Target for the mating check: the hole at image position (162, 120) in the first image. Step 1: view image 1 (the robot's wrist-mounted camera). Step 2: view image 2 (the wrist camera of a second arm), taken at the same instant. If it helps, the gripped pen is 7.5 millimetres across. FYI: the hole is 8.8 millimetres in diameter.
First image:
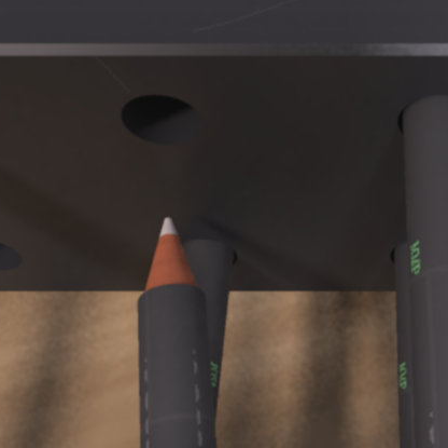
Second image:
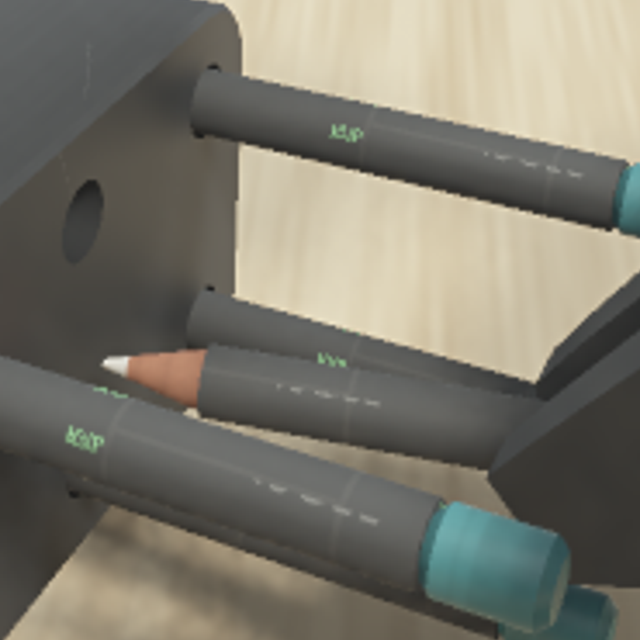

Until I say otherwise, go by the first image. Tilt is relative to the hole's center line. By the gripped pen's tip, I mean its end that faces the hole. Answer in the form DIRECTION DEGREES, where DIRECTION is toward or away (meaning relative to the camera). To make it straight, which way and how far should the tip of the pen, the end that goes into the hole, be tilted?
toward 3.6
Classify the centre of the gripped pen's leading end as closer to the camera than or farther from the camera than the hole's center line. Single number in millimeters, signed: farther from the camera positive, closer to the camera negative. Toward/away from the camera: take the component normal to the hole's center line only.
15
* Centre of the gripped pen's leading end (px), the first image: [168, 219]
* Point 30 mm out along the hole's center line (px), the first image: [112, 393]
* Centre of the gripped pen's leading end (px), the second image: [103, 362]
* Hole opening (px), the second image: [83, 221]
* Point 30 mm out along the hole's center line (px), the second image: [367, 299]
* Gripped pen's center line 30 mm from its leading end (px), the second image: [398, 415]
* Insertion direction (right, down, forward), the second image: [-0.86, -0.20, 0.46]
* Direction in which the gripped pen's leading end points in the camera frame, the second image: [-0.94, -0.12, 0.32]
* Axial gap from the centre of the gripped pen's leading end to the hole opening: 3 mm
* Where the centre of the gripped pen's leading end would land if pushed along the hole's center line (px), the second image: [75, 354]
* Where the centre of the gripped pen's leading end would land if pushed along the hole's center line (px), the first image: [171, 196]
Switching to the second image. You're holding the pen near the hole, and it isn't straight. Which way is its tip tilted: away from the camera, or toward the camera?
toward
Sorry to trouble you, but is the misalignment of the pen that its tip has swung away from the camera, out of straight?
No
